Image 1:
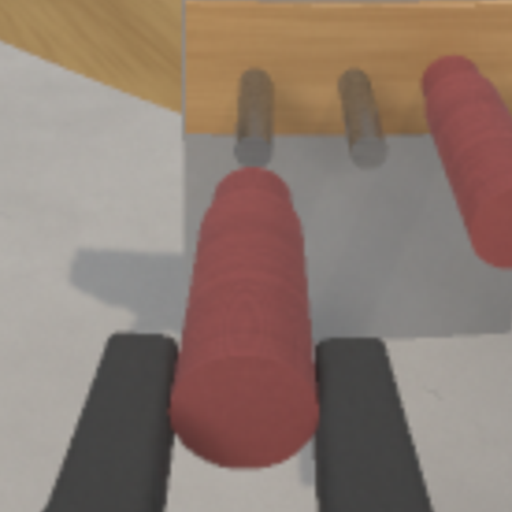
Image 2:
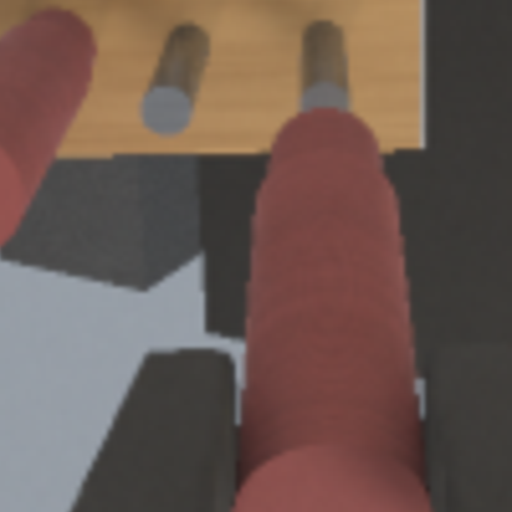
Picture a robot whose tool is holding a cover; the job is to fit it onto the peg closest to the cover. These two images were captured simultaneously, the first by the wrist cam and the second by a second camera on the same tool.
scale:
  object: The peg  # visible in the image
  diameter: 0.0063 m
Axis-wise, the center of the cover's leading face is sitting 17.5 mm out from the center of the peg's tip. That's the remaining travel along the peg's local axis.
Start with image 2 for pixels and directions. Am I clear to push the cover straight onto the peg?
Not yet. Swing the cover's back end 7 degrees to the near side, pivoting on its leading end. Then guide it straight on.
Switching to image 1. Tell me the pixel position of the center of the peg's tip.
(253, 152)
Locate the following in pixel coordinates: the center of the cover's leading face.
(252, 202)
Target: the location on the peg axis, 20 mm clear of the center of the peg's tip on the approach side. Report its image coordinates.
(251, 209)
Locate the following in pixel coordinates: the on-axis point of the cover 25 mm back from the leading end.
(249, 271)
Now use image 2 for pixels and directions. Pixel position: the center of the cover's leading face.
(325, 156)
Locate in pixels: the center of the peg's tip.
(324, 108)
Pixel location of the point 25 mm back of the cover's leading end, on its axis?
(327, 275)
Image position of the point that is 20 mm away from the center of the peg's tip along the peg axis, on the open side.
(326, 163)
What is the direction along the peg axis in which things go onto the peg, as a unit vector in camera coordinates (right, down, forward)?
[-0.01, -0.30, 0.95]
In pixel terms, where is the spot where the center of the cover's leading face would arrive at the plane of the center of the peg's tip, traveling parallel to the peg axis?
(324, 108)
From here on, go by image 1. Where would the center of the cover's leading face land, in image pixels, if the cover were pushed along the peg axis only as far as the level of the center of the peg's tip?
(253, 152)
